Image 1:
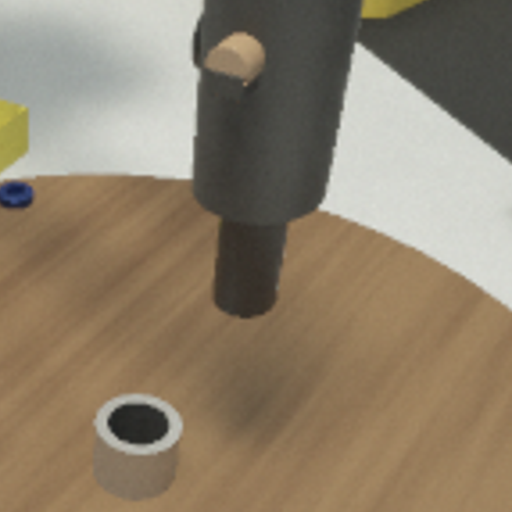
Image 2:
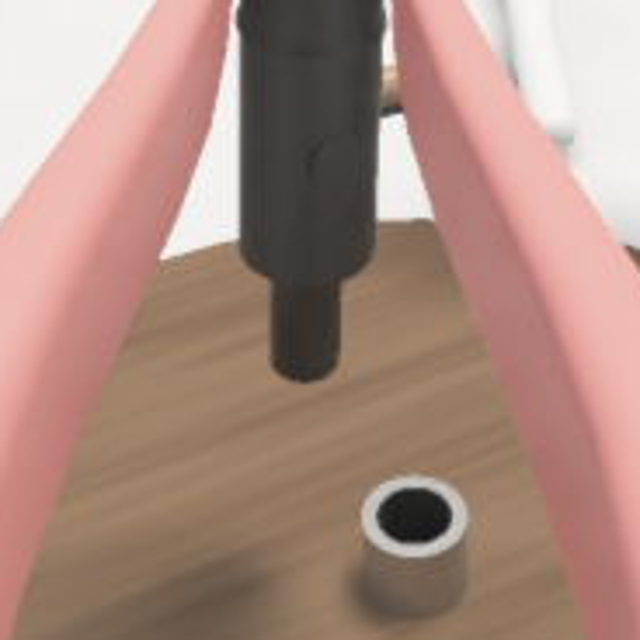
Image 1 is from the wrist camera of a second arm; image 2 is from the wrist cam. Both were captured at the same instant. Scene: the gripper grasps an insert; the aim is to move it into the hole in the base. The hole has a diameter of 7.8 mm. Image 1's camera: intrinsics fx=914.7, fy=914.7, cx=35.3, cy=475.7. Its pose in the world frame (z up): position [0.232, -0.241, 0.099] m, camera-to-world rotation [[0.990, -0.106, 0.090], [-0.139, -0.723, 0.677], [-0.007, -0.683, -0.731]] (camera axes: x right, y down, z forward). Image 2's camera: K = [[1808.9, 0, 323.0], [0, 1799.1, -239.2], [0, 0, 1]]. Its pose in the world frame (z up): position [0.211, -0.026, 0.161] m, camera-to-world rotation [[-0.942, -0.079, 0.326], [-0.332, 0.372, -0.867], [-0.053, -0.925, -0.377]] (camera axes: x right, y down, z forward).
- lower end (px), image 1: (243, 298)
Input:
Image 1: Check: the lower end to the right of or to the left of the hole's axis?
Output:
right
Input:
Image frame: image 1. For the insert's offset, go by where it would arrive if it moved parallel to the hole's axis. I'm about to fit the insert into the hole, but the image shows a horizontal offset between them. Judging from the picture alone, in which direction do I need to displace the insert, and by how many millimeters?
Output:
Left, 10.1 mm.
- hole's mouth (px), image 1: (138, 423)
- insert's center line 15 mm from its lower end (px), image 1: (259, 179)
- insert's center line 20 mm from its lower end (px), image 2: (307, 193)
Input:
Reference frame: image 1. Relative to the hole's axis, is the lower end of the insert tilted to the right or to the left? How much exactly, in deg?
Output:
right, 3 degrees
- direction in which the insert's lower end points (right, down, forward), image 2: [-0.02, 0.93, 0.37]
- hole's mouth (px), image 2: (414, 515)
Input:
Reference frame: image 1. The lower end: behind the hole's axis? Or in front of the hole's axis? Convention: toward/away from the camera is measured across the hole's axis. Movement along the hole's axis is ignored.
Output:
behind
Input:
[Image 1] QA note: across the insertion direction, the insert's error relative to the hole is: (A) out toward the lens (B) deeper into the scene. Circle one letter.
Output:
B
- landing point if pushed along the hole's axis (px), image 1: (221, 413)
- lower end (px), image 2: (304, 360)
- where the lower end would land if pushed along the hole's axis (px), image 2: (313, 494)
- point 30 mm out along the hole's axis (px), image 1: (160, 209)
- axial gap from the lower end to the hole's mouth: 17.6 mm
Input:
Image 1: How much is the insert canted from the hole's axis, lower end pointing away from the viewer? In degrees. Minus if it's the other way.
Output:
+3
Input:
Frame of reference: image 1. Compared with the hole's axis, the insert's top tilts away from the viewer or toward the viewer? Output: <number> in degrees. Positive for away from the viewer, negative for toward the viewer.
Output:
-3
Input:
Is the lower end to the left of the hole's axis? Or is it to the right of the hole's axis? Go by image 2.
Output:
left
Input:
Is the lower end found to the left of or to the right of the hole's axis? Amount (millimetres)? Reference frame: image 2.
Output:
left, 10.2 mm
